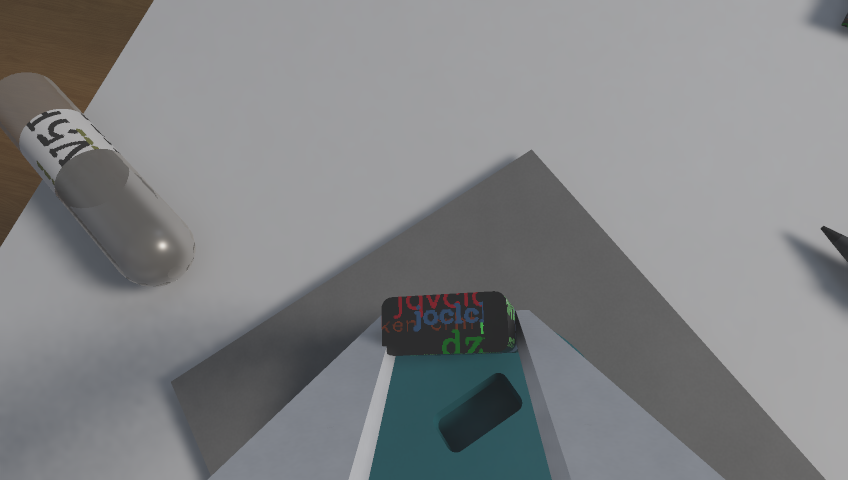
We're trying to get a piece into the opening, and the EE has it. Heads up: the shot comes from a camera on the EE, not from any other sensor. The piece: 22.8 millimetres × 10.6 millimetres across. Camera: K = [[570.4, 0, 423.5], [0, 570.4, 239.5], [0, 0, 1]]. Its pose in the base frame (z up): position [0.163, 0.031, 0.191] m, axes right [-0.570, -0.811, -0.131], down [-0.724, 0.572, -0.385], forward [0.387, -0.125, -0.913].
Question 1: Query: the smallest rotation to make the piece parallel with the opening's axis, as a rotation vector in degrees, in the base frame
[11, 6, 0]

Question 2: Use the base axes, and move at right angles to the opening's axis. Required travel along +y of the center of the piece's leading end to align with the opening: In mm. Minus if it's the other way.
+14

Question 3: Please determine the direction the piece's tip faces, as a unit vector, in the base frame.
[0.11, -0.18, -0.98]

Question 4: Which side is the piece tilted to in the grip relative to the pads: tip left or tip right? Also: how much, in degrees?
8.8° right

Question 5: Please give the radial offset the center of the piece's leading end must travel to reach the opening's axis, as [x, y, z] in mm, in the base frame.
[-15.4, 13.6, 0.0]

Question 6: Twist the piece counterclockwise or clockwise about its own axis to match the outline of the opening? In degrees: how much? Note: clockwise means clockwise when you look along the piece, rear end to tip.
32.7° counterclockwise

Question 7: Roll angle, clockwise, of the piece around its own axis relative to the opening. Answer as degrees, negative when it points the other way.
+32.7

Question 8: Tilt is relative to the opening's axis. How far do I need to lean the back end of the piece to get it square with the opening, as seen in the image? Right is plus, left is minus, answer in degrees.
4.9°

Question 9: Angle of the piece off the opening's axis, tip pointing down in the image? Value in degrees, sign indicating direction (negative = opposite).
-11.3

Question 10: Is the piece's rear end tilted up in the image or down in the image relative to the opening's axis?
down

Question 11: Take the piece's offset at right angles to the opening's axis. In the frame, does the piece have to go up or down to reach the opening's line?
It has to go down in the frame.
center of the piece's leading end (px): (482, 334)
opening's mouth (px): (477, 411)

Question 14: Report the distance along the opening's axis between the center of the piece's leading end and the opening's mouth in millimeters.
Hard to tell when looking along the axis: probably 0 to 17 mm. A side view would help.
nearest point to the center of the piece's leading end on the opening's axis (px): (476, 410)
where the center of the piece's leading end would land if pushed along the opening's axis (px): (482, 338)
